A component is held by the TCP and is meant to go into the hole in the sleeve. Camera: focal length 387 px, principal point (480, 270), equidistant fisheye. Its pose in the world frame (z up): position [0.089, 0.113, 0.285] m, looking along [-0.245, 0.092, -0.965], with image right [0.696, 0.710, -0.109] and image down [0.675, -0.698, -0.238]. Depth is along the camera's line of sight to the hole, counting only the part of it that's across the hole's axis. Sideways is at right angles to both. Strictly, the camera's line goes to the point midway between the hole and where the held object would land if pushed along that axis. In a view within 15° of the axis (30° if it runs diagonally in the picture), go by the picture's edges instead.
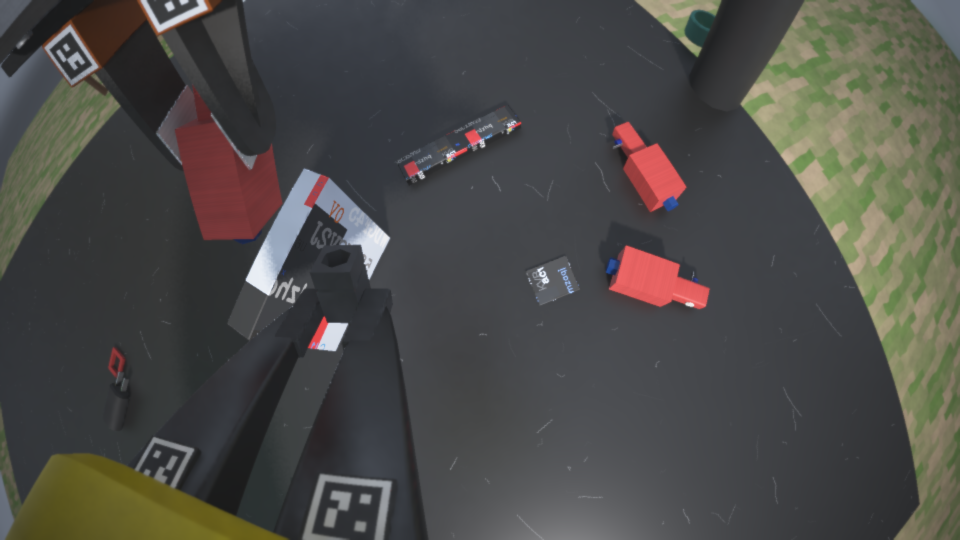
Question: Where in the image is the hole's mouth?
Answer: (335, 258)
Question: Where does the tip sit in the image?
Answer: (248, 236)
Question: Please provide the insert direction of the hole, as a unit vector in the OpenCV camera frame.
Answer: [0.00, 0.79, 0.61]
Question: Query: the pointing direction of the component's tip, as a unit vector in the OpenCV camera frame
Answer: [-0.05, 0.82, 0.57]
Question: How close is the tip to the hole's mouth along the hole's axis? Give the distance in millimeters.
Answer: 11 mm
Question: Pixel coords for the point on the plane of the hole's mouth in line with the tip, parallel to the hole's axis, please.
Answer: (257, 262)
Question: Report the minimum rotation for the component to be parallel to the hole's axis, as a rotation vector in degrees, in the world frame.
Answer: [4, 0, 2]
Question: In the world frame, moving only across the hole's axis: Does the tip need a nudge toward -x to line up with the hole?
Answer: No
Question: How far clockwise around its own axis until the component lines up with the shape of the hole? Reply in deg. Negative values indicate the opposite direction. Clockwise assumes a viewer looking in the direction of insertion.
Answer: 2
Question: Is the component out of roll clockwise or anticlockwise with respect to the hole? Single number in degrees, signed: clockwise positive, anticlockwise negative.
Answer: -2
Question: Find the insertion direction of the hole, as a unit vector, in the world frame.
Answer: [0.39, -0.50, -0.78]
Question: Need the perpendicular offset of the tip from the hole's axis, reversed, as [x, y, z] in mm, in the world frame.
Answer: [21.0, 23.6, -4.5]
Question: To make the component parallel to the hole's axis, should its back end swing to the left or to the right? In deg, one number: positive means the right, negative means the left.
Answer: -4
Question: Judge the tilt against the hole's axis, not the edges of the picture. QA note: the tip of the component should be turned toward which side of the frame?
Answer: Right
